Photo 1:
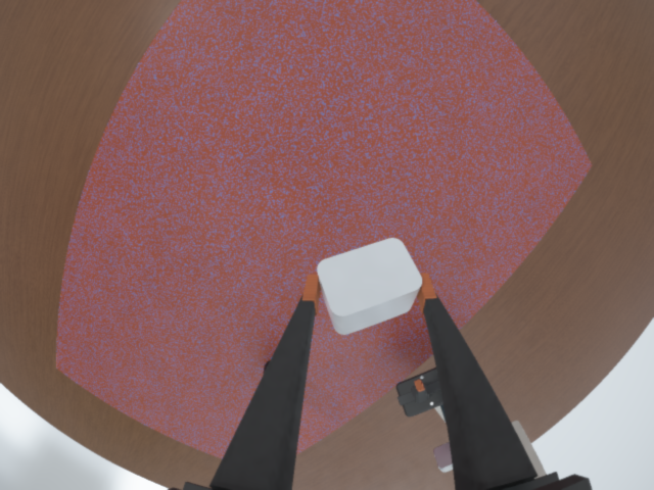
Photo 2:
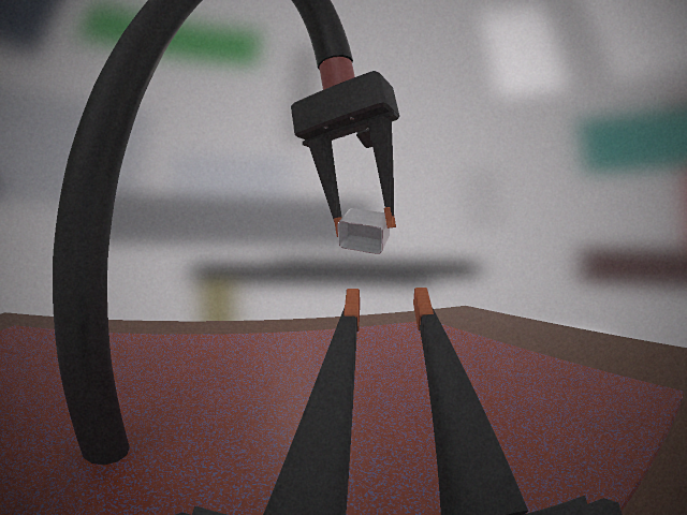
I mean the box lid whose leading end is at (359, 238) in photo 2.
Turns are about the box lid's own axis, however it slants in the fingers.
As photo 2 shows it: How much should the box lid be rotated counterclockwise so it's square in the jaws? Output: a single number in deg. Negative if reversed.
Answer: 20
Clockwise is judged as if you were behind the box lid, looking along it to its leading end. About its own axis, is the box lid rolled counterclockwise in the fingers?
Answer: yes
